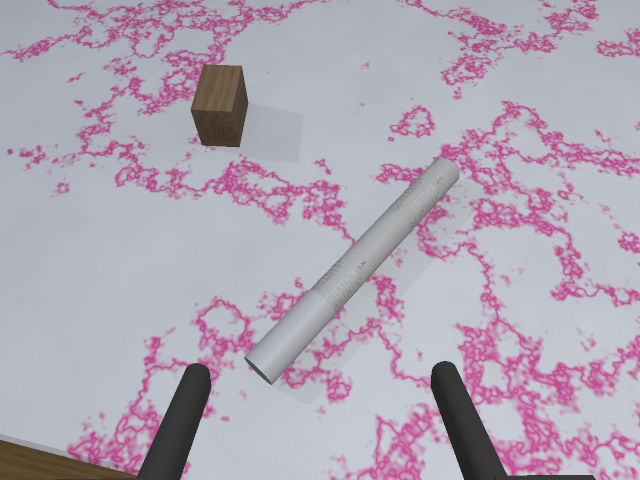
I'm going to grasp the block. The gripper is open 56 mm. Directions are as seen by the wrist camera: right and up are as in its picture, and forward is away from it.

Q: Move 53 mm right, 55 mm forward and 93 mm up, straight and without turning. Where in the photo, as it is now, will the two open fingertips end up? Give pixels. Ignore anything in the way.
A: [387, 86] and [536, 84]

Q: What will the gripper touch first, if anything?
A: Nothing
